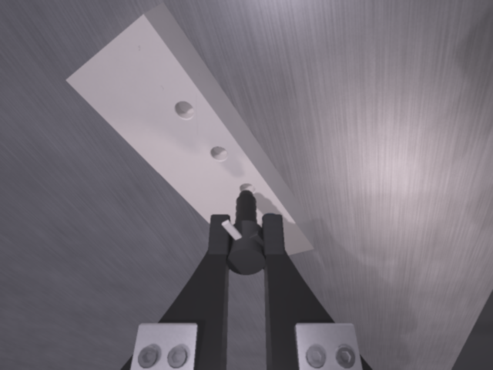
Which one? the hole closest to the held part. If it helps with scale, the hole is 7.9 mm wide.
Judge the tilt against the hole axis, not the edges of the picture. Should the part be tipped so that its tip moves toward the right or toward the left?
Its tip should move toward the right.
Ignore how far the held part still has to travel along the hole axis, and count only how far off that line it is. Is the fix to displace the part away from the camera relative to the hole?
Yes
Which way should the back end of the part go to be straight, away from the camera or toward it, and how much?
Away from the camera, 9 degrees.
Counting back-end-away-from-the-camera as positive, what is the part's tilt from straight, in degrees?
-9 degrees
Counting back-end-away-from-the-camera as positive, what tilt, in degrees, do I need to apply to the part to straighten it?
9 degrees
